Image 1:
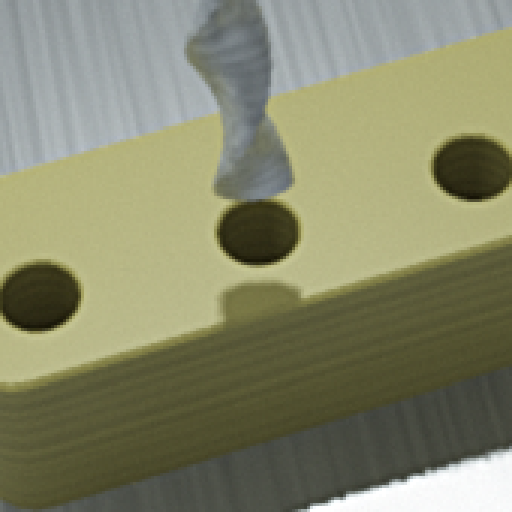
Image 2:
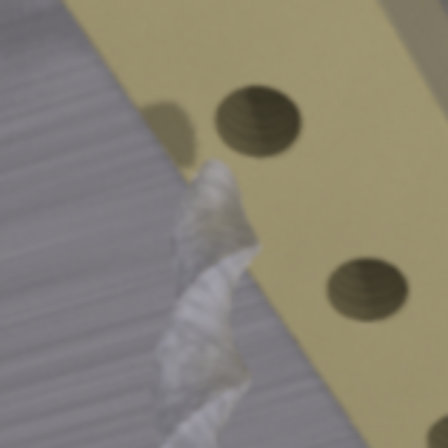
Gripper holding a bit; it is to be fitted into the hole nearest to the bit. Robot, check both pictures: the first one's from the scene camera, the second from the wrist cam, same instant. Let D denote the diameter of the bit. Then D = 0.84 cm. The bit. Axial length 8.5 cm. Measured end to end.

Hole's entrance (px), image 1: [258, 230]

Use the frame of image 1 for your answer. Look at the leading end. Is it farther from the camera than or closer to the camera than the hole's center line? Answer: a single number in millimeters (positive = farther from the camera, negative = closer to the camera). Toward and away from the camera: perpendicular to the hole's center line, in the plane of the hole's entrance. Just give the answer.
-3.0

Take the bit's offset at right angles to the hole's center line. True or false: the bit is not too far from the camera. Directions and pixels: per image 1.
True
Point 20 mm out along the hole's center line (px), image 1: [249, 110]
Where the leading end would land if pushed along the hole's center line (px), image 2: [228, 127]

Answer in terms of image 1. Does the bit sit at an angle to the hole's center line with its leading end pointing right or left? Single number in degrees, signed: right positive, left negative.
4

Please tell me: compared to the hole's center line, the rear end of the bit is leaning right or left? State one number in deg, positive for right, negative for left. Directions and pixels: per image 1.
-4
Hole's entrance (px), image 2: [257, 124]
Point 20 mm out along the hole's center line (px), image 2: [247, 243]
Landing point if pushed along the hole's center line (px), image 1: [259, 253]
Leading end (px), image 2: [221, 195]
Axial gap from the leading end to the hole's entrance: 11.7 mm
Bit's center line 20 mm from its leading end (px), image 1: [228, 55]
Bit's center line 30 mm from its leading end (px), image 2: [201, 380]
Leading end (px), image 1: [253, 185]

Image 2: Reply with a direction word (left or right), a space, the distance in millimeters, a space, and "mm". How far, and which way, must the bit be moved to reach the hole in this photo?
right 2.9 mm

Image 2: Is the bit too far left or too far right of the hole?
left
